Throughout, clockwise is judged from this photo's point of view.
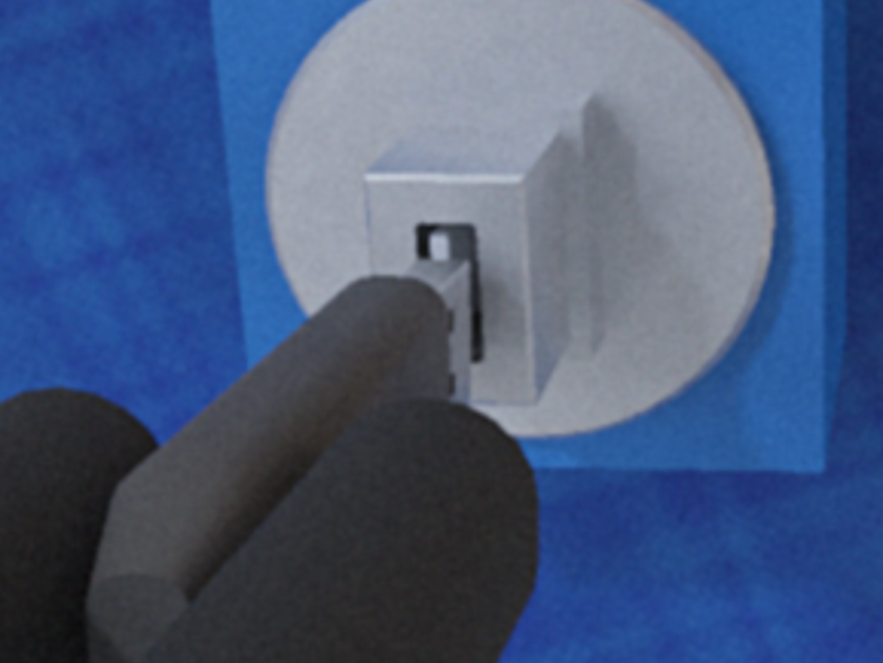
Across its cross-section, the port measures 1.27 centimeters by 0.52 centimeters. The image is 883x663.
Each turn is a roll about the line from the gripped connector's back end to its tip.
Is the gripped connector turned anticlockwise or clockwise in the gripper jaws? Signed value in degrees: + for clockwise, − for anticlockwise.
0
